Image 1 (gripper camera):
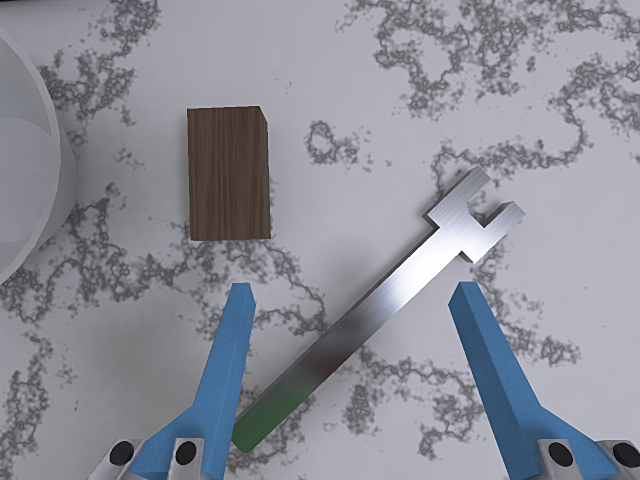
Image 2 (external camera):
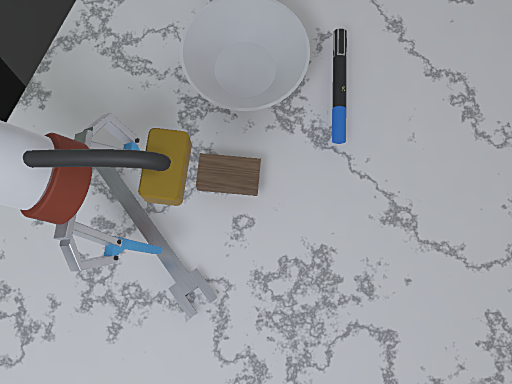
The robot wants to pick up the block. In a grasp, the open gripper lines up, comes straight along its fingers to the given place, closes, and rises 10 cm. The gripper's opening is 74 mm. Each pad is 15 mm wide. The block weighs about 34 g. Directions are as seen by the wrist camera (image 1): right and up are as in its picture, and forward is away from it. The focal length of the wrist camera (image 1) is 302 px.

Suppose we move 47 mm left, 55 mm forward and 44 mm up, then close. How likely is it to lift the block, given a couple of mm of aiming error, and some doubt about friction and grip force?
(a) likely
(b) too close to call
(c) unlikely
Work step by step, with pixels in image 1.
Open fingertips: [189, 197] and [323, 196]
Their height above the table: 10 mm
Way in: clear.
The fingers overlap it by 24 mm from their tips.
Width at the pads: 39 mm
Once gripped, the pads press on it head-on.
Weight: about 34 g
Center of mass: [231, 177]
The pads can hold that.
Answer: a

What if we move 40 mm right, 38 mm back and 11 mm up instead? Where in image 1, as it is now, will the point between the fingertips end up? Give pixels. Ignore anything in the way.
[533, 279]

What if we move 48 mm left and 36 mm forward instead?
[247, 281]
